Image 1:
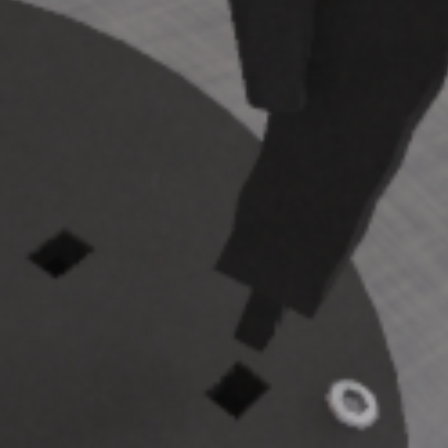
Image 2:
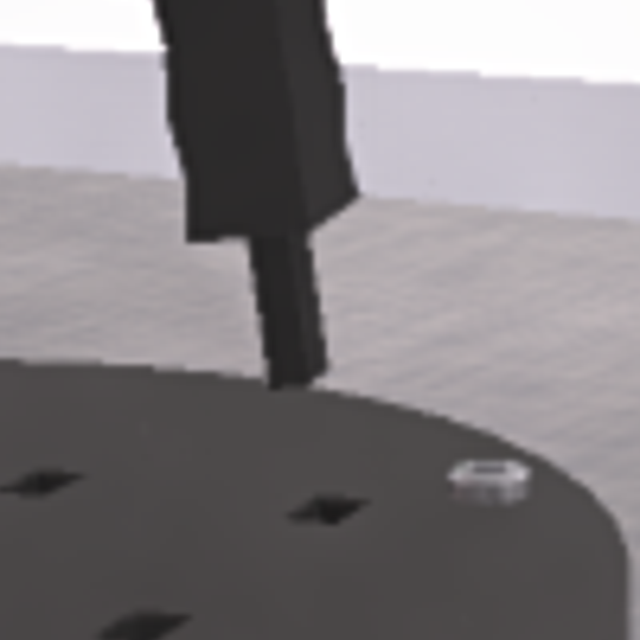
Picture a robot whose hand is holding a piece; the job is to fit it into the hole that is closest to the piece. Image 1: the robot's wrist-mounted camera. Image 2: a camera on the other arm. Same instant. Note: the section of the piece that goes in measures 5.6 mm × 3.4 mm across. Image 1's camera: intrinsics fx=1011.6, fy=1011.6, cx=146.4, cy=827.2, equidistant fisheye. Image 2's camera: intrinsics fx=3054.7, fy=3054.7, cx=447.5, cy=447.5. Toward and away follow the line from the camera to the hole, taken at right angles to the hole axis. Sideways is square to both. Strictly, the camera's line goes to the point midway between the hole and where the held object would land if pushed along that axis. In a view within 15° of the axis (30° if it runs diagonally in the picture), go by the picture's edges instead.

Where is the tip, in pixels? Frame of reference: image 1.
(257, 329)

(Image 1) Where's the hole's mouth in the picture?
(238, 390)

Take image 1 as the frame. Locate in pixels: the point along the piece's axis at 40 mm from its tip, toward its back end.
(394, 22)

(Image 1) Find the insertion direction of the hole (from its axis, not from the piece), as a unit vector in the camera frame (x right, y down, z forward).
[-0.26, 0.13, 0.96]

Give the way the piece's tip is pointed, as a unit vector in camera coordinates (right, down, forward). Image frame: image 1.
[-0.17, 0.19, 0.97]

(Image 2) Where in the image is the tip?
(299, 379)

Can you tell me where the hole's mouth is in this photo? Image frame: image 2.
(327, 509)

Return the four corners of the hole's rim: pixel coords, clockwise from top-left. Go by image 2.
(285, 518), (320, 496), (367, 500), (333, 522)

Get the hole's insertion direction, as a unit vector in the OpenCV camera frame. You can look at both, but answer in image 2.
[0.03, 0.96, 0.26]

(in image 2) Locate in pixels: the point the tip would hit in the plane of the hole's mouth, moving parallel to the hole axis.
(305, 508)

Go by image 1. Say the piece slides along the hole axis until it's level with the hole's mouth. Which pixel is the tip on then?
(224, 381)

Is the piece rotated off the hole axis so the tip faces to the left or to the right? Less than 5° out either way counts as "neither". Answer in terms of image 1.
Right

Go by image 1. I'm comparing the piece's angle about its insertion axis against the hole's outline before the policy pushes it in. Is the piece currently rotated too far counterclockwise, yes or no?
Yes.

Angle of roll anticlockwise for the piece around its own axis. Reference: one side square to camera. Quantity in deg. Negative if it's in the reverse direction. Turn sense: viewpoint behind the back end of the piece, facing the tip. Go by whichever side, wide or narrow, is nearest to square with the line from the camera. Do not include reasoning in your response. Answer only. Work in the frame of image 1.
-7

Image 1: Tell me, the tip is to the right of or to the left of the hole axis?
Left

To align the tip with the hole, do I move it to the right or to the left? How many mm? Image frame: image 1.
Right, 1.8 mm

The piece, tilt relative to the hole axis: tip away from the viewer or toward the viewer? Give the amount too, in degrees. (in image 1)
0°

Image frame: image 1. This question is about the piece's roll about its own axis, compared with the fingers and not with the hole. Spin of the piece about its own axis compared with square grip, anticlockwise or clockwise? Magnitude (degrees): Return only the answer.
Clockwise, 27°
